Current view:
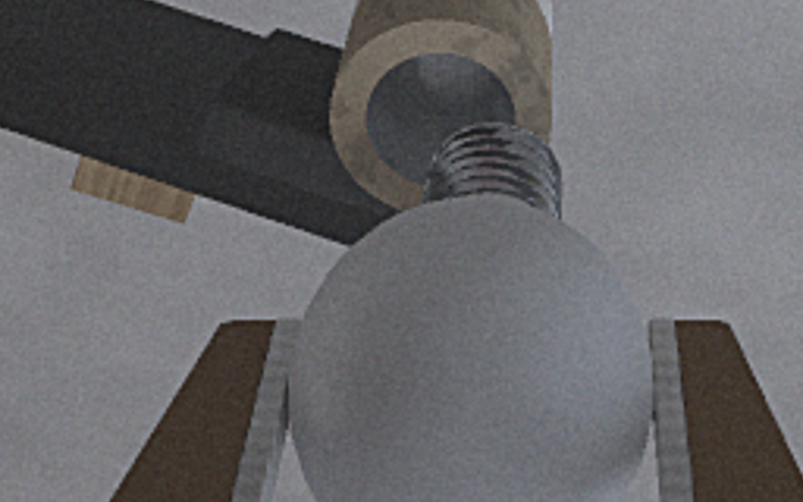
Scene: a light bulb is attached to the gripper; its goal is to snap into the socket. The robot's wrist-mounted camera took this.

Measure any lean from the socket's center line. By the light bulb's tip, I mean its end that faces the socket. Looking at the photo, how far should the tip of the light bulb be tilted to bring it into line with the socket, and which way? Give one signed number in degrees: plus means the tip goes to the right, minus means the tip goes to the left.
-2°
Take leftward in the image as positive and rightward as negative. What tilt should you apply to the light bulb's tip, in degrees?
2°
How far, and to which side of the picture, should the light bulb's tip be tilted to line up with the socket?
2° to the left
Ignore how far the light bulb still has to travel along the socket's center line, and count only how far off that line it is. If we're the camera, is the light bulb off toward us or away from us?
away from us
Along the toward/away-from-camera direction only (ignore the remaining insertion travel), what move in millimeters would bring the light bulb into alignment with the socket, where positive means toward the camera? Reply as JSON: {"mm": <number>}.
{"mm": 5}
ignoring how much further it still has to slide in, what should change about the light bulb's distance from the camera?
make it closer
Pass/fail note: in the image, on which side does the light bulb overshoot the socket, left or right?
Right
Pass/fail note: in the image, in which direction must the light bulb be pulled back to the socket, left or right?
Left
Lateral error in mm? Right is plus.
6 mm
